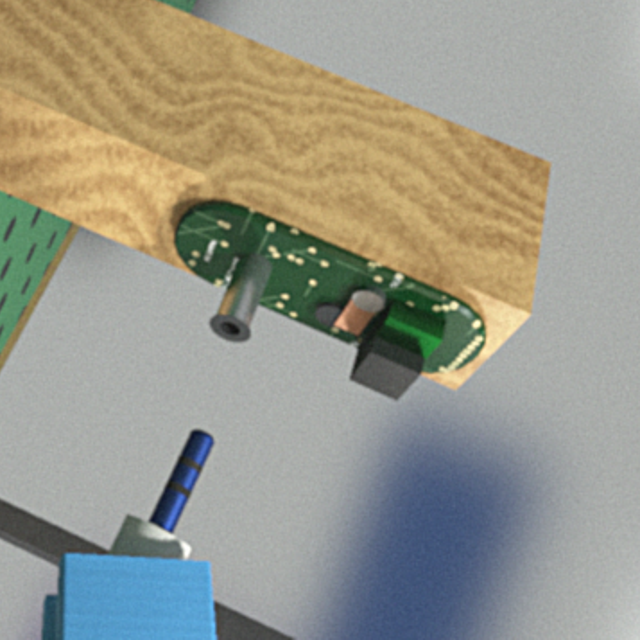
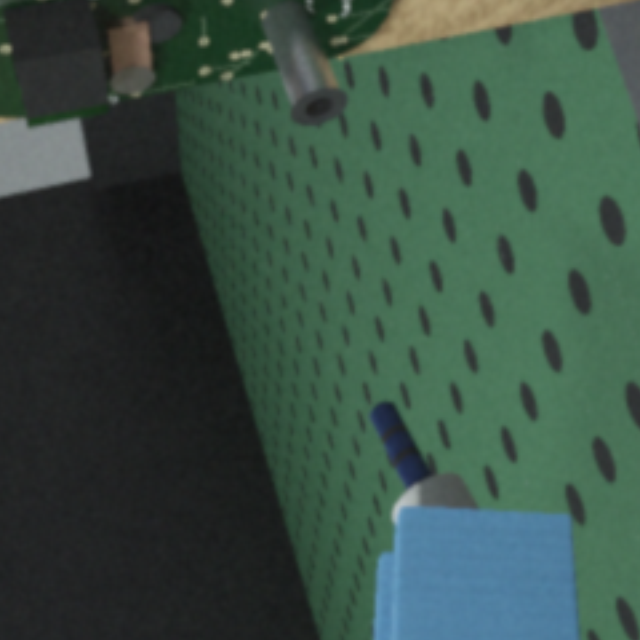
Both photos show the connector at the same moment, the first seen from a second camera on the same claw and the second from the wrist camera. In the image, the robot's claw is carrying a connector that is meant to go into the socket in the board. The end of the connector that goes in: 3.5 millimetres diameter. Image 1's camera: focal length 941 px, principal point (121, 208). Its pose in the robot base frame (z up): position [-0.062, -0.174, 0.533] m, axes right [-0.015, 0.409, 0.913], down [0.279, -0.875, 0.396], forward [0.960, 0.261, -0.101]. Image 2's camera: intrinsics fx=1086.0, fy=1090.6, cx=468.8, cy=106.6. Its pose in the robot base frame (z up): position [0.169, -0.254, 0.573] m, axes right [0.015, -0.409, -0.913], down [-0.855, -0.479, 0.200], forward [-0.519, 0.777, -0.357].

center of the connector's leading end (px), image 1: (204, 433)
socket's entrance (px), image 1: (230, 328)
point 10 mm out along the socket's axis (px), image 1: (211, 375)
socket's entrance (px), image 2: (319, 106)
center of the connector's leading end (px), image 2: (380, 407)
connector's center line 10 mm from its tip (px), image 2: (414, 472)
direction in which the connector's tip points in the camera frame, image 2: [-0.45, -0.57, 0.69]
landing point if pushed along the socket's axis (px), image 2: (306, 199)
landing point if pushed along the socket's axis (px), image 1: (269, 260)

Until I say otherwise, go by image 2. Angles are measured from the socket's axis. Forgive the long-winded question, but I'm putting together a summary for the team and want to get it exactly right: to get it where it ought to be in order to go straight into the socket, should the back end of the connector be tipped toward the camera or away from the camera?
Away

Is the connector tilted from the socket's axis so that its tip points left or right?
left

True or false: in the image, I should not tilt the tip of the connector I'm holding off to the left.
True

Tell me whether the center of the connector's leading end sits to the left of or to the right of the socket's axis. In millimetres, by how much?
6 mm left

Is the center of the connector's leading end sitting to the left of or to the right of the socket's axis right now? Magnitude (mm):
6 mm left

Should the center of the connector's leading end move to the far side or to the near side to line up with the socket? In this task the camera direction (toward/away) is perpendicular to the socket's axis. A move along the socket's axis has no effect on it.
near side

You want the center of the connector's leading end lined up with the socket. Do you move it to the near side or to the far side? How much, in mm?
21 mm to the near side
